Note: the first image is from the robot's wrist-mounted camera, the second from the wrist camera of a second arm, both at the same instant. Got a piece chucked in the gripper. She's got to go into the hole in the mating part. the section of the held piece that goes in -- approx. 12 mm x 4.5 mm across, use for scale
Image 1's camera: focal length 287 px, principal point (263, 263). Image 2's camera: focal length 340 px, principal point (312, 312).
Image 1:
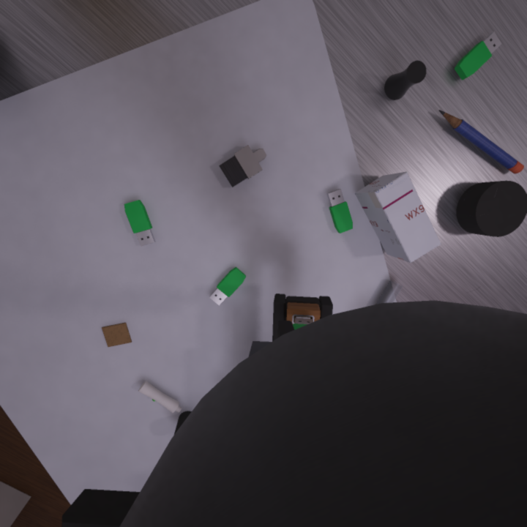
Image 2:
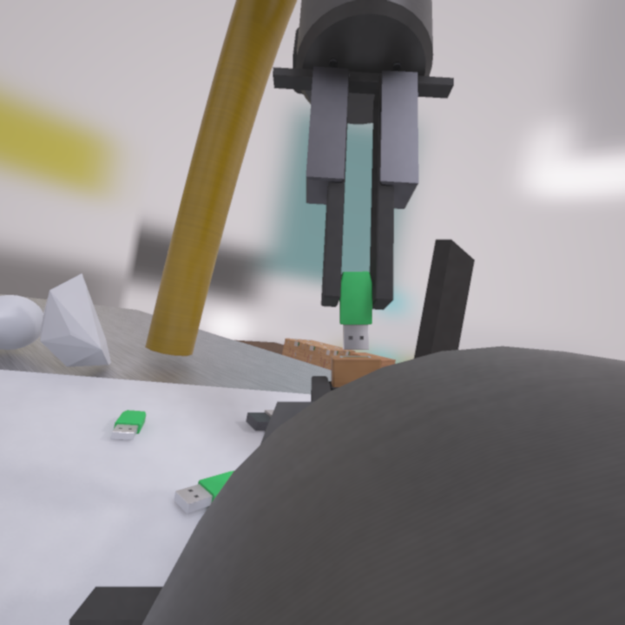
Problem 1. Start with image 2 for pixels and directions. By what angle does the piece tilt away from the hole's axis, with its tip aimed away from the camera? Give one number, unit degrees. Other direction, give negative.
0
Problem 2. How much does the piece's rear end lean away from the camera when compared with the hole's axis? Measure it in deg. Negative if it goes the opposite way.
0
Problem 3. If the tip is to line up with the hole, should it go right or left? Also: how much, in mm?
0 mm
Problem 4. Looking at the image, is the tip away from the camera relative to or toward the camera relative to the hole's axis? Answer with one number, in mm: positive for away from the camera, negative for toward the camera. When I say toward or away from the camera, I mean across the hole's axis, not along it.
0
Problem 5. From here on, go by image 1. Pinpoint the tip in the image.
(303, 321)
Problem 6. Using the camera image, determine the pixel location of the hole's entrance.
(303, 319)
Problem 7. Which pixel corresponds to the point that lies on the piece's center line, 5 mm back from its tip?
(304, 324)
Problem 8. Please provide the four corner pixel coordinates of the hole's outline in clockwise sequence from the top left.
(293, 315), (312, 316), (312, 324), (293, 322)
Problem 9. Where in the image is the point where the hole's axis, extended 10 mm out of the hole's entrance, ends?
(303, 325)
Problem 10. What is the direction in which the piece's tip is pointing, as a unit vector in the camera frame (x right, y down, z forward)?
[0.10, -0.19, 0.98]
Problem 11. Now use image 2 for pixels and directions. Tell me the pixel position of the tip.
(355, 349)
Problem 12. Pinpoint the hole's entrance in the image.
(355, 356)
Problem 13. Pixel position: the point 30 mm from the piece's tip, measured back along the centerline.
(355, 287)
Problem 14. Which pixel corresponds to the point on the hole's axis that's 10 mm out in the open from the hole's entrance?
(355, 335)
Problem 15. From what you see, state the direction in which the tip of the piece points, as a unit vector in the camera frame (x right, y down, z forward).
[0.00, 1.00, -0.02]
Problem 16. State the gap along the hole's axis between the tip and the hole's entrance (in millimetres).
3 mm
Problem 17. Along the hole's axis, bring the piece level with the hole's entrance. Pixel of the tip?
(355, 356)
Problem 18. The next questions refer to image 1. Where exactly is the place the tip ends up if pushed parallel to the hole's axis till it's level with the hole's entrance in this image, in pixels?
(303, 319)
